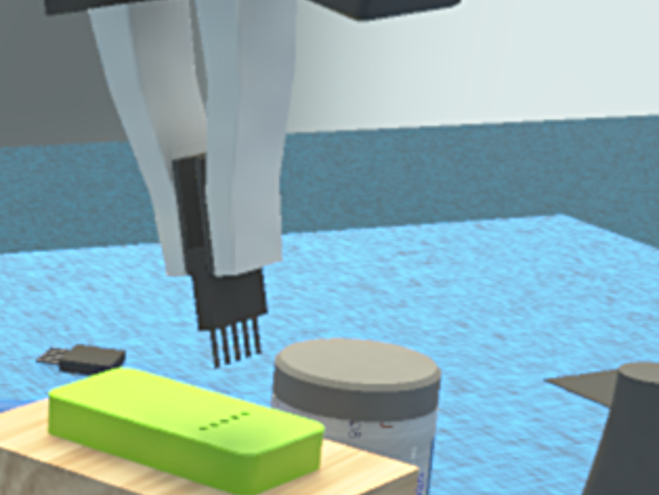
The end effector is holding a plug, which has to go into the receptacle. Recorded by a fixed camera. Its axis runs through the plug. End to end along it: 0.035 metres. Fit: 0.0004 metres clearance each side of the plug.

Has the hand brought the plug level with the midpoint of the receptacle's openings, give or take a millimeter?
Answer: No

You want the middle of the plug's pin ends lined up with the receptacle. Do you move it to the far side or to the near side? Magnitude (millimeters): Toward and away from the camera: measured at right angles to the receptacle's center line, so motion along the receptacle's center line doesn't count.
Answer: Near side, 3.7 mm

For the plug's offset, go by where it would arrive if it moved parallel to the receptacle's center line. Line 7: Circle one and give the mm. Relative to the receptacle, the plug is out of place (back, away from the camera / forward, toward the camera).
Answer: Back, away from the camera, 3.7 mm

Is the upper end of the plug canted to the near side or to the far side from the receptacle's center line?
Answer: Far side

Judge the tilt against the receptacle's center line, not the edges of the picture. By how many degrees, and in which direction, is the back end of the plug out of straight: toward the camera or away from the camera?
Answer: 7°, away from the camera

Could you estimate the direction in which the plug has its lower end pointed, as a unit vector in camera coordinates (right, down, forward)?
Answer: [0.14, 0.98, 0.16]

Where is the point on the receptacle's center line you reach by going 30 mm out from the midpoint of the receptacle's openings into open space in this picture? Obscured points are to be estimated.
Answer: [232, 322]

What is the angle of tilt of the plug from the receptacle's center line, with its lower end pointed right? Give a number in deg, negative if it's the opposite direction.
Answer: 11

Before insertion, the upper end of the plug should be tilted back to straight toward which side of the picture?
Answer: Right

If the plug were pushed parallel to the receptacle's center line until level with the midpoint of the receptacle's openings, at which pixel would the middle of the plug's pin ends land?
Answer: [233, 417]

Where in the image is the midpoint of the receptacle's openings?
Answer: [224, 421]

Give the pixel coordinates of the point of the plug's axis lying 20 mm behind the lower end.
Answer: [230, 293]

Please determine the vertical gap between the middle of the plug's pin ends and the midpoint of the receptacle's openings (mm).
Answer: 17.4 mm

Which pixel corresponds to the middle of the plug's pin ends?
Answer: [238, 361]
